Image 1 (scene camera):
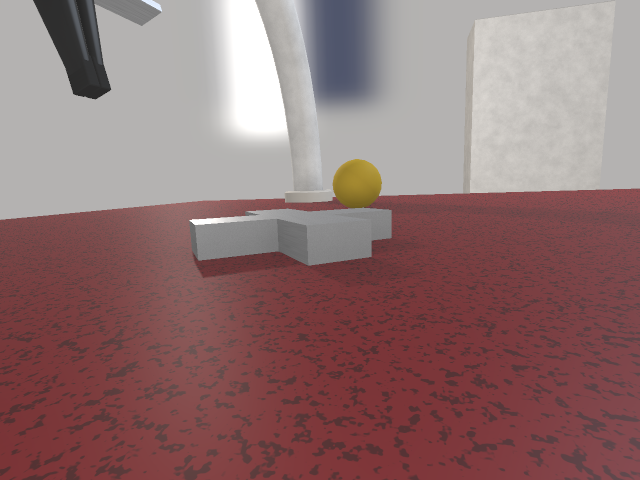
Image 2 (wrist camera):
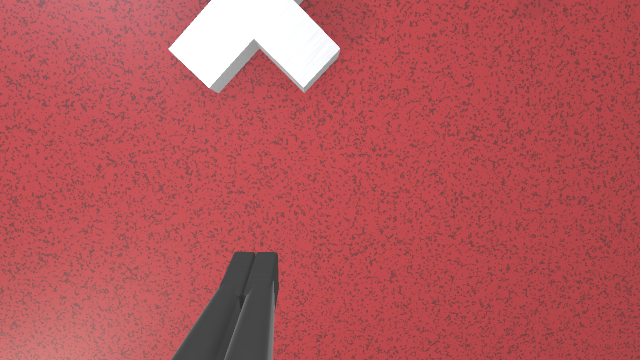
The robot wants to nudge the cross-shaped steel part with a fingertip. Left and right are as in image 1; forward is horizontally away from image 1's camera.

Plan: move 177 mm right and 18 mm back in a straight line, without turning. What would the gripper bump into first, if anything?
Nothing
